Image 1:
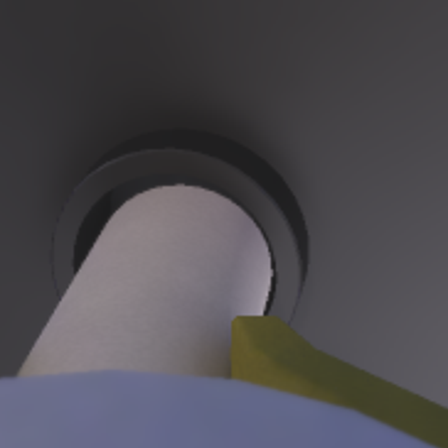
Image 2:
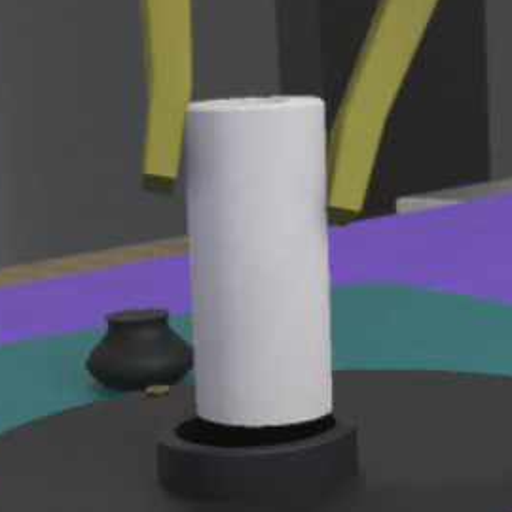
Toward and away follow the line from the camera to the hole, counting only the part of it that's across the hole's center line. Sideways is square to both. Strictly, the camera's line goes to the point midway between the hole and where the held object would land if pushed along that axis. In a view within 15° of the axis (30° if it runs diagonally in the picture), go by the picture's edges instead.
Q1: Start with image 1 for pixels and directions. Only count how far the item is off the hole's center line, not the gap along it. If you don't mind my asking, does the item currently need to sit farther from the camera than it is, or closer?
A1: farther
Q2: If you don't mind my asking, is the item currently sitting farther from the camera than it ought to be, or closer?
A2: closer
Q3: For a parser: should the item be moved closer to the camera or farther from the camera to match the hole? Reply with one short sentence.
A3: It should be moved farther from the camera.
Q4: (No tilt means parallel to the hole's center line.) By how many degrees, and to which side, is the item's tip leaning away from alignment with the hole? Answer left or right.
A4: 2 degrees, left
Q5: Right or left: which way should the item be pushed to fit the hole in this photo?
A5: It should be pushed to the left.
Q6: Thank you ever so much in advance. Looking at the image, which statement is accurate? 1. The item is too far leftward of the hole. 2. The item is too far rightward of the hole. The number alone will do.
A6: 2
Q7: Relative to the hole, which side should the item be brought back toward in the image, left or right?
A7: Left
